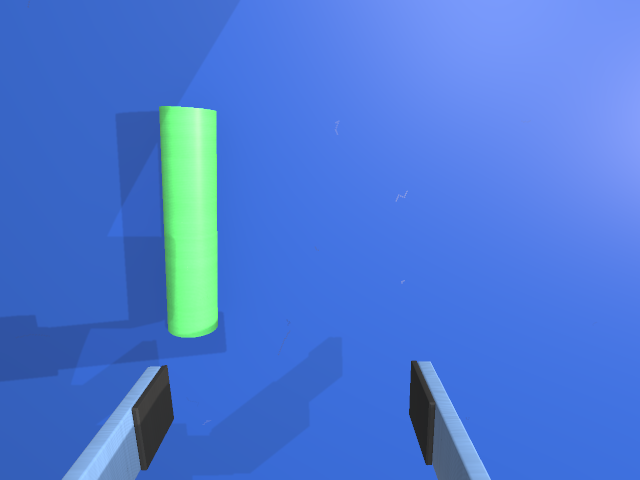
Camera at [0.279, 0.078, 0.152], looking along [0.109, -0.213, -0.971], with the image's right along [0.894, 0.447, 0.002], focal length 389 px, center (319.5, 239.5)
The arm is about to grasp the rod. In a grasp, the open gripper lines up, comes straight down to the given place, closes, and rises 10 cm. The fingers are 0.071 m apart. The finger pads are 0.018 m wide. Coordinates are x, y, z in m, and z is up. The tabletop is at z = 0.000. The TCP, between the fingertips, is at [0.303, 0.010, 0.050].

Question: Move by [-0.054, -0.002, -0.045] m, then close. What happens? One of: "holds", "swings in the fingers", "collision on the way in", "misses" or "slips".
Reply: holds

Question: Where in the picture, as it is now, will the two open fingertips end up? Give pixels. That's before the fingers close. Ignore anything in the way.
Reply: [83, 272] and [262, 268]

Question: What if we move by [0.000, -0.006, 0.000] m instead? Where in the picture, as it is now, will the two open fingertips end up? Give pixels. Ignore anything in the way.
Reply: [164, 406] and [400, 402]

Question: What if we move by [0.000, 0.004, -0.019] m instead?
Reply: [195, 349] and [403, 345]

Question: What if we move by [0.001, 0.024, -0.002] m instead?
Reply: [209, 322] and [453, 318]

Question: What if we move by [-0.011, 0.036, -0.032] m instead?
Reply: [214, 244] and [413, 240]
